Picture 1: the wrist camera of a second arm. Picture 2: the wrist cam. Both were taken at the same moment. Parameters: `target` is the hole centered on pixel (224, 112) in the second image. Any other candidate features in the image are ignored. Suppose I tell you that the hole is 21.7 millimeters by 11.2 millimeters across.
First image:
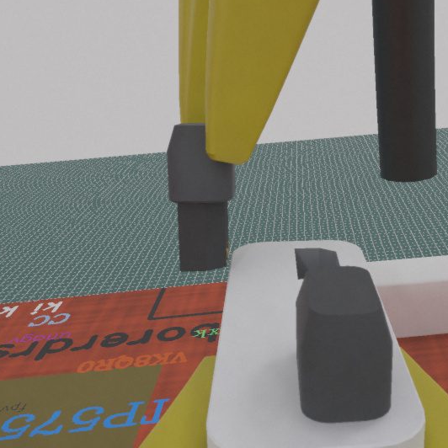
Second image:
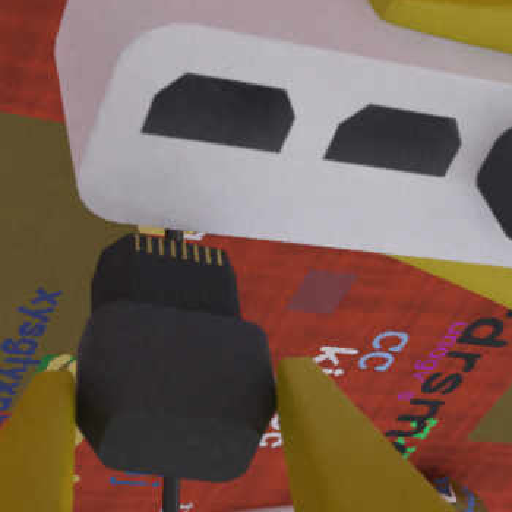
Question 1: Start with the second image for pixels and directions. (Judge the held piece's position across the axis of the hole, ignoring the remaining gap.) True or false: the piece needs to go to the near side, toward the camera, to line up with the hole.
True
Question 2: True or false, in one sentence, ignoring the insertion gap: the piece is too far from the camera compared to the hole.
True, it is too far from the camera.
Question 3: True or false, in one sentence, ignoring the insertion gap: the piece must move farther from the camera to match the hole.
False, it must not move farther from the camera.
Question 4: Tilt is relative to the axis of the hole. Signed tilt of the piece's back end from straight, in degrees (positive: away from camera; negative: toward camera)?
-4.1°
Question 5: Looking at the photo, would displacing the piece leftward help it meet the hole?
No
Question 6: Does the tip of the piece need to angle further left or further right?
Further left
